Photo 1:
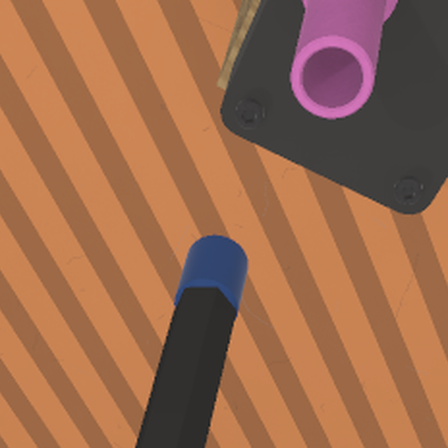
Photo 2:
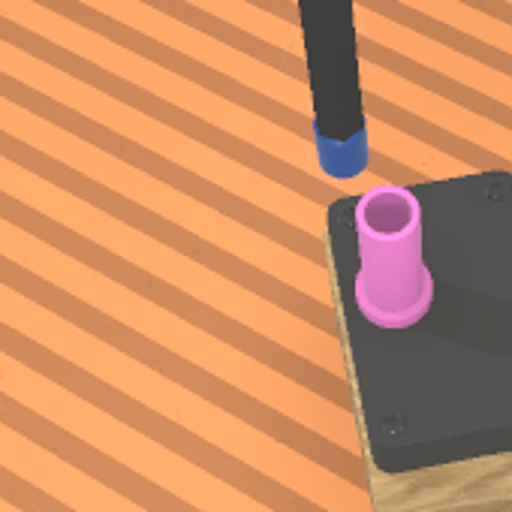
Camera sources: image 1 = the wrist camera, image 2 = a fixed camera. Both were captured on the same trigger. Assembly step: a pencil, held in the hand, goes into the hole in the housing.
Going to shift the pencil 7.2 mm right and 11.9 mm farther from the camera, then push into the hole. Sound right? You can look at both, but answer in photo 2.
Yes. It's already straight, so go ahead.
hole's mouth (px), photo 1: [332, 79]
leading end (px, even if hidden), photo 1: [218, 259]
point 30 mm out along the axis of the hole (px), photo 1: [312, 182]
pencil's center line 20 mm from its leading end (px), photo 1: [196, 344]
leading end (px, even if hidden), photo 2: [344, 160]
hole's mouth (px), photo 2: [387, 211]
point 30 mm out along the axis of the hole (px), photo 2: [381, 130]
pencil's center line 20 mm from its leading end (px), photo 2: [336, 95]
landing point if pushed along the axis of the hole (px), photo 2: [357, 267]
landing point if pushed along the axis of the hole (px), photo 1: [254, 117]
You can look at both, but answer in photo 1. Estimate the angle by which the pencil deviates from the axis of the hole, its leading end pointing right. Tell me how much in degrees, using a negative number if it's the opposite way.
0.0
